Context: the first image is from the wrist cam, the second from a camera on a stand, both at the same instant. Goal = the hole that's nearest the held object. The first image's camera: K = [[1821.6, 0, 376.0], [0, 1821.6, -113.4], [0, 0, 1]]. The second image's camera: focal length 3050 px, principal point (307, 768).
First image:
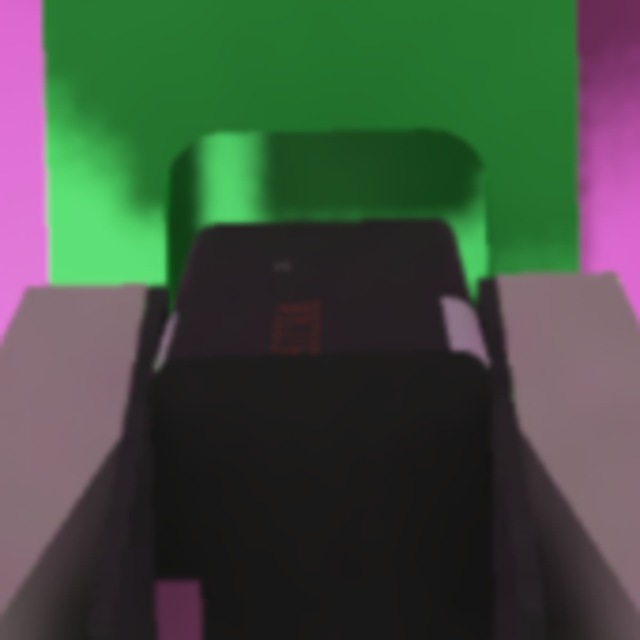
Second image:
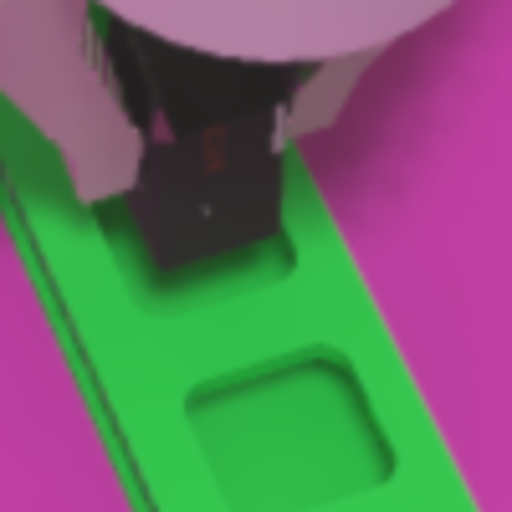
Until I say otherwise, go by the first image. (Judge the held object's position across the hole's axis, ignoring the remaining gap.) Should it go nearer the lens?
Yes
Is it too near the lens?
No
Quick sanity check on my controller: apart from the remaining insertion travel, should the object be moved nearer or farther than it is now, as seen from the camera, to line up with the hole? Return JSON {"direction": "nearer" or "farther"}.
{"direction": "nearer"}
